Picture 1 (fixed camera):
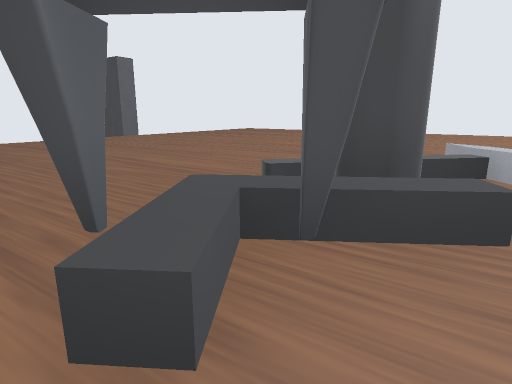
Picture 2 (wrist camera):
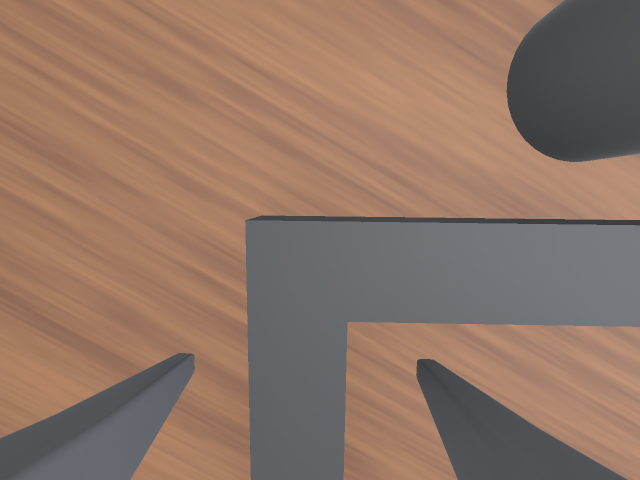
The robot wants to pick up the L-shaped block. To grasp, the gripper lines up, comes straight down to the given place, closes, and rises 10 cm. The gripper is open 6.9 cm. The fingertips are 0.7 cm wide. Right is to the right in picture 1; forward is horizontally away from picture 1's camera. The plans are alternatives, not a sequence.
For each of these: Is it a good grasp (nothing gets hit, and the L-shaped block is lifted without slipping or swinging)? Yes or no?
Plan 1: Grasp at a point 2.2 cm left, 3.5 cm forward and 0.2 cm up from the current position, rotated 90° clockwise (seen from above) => No
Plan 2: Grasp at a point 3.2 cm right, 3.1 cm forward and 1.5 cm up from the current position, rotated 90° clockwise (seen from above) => No
